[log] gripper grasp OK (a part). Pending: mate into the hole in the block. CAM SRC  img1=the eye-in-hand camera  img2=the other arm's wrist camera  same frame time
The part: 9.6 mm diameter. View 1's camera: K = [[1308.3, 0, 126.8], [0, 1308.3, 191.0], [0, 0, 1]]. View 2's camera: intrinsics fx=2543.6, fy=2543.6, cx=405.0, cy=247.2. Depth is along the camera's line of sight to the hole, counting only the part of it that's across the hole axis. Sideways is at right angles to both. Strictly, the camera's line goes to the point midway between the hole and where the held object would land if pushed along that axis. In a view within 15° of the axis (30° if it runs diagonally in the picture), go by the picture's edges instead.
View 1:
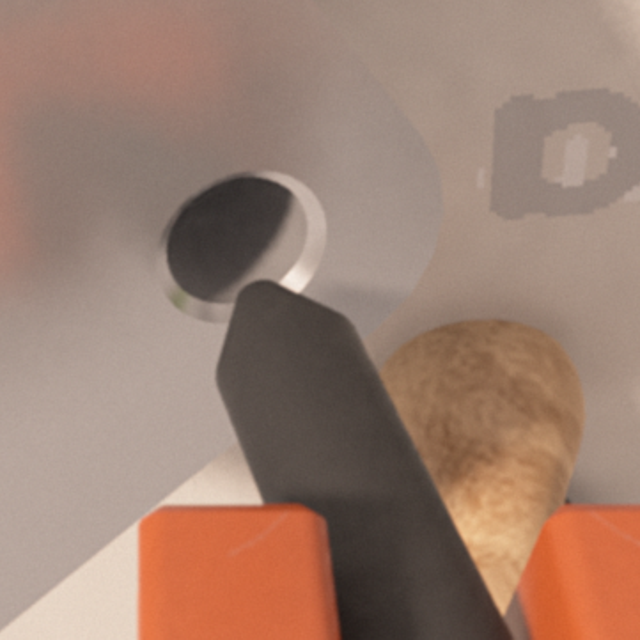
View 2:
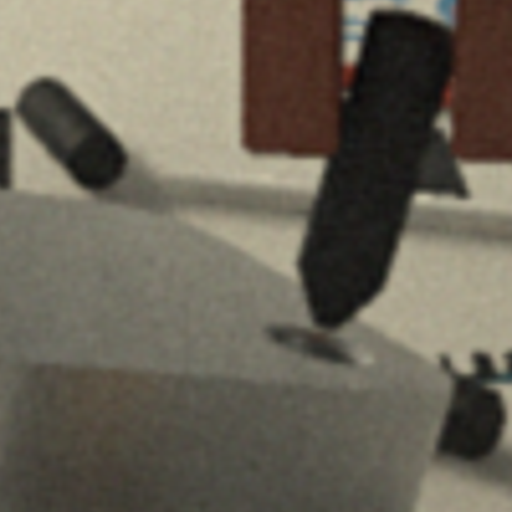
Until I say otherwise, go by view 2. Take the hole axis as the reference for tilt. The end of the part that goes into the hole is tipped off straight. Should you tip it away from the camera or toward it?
toward
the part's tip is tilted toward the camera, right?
no
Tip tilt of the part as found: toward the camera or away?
As found, the tip is tilted 11.7° away from the camera.
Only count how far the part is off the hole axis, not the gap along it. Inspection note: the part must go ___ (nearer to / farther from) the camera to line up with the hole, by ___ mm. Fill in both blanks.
Farther from, 2.0 mm
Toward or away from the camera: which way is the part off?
Toward the camera
